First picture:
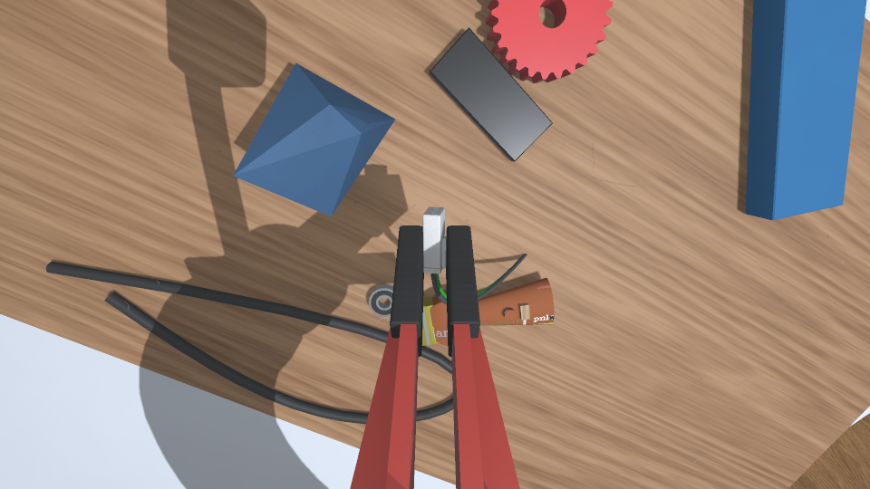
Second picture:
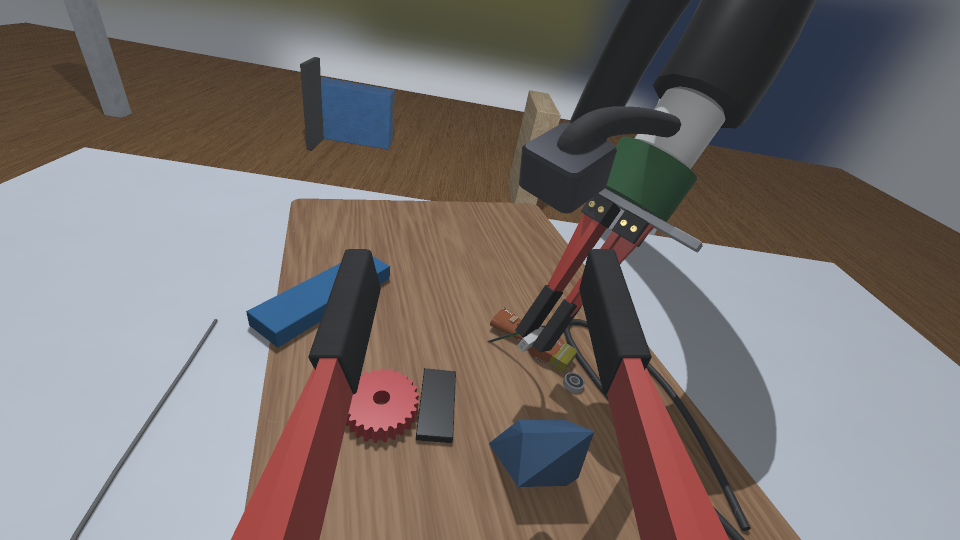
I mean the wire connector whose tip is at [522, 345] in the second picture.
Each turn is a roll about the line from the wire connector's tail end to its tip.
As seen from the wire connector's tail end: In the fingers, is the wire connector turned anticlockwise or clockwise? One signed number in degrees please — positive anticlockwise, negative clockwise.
10
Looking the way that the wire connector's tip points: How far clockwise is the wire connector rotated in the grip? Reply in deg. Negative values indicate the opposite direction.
-10
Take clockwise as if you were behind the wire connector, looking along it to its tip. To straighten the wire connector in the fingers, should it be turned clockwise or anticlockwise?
clockwise
